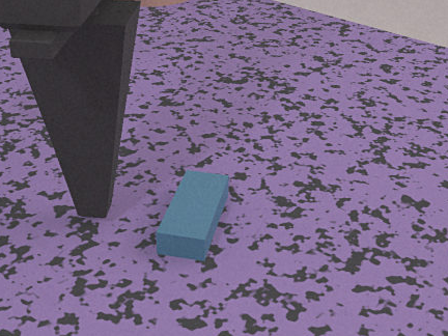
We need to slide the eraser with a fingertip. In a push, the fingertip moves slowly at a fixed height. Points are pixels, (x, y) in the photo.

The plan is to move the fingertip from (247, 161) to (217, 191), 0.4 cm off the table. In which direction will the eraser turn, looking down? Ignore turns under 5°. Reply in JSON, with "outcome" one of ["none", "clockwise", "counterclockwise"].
{"outcome": "none"}
